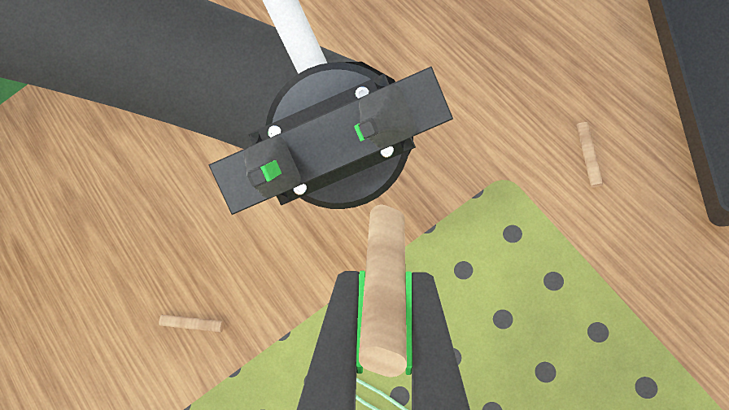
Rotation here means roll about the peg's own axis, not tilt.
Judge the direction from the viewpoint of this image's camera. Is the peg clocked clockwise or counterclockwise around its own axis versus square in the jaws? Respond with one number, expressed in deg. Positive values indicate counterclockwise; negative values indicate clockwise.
-23
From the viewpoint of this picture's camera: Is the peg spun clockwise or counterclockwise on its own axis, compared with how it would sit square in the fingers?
Clockwise
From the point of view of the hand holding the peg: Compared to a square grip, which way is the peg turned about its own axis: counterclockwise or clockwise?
Clockwise
